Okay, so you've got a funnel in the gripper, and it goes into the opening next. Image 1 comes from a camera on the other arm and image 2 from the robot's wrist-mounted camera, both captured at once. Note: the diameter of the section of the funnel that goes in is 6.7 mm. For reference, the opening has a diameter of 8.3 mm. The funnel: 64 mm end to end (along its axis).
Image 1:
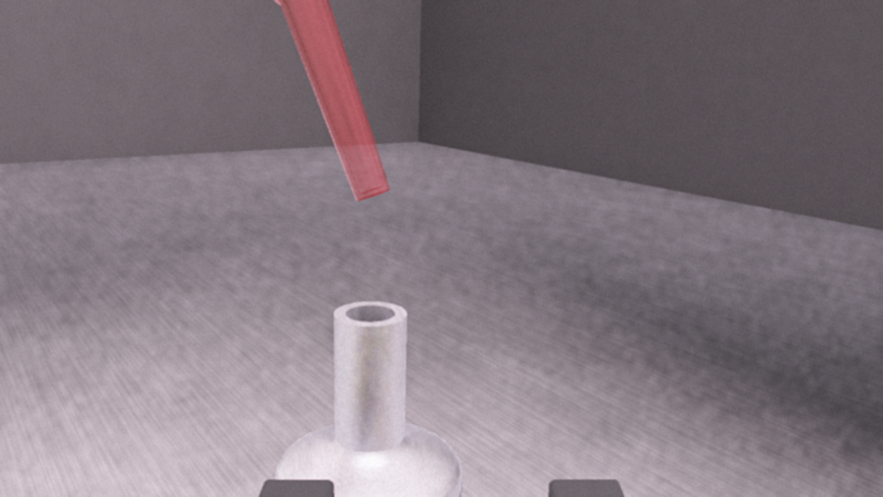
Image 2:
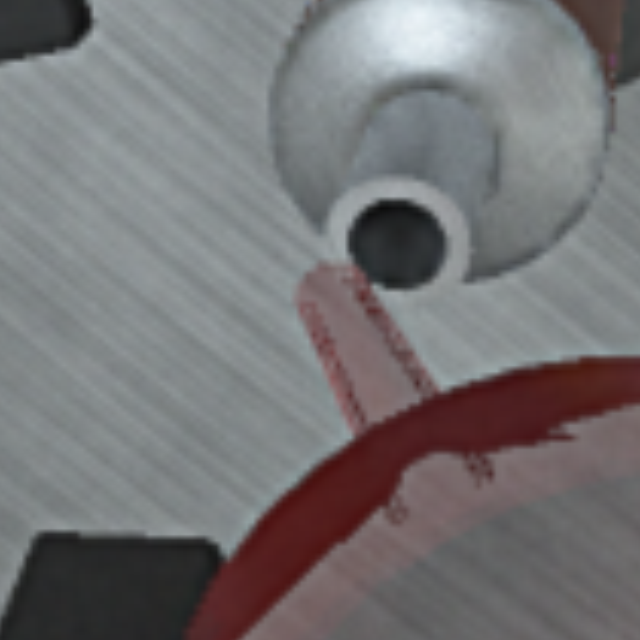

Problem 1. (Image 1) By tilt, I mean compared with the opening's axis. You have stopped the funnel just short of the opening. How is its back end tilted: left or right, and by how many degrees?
Left, 20°
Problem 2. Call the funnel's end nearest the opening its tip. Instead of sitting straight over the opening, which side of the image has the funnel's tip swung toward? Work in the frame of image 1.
Right
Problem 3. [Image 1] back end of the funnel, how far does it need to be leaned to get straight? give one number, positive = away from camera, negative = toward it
-7°
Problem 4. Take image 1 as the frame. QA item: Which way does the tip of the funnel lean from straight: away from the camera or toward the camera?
The tip leans 7° toward the camera.
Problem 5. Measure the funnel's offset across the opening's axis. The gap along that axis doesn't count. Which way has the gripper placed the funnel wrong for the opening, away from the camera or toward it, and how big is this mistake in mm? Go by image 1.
Toward the camera, 5.0 mm.
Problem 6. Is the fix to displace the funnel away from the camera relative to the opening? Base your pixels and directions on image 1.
Yes
